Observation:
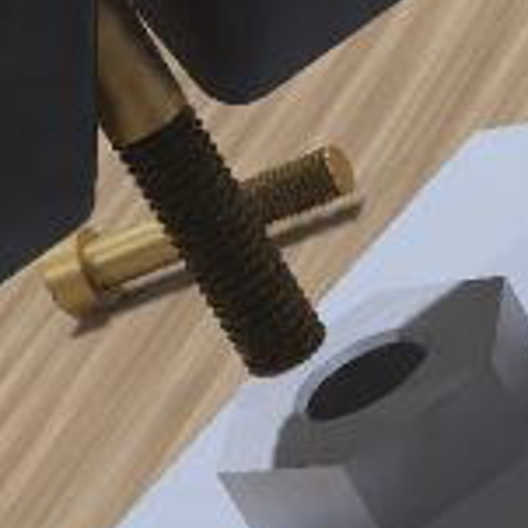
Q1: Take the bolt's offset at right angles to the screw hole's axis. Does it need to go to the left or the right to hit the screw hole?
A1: right

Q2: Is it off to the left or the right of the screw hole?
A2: left

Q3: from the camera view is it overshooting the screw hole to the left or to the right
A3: to the left
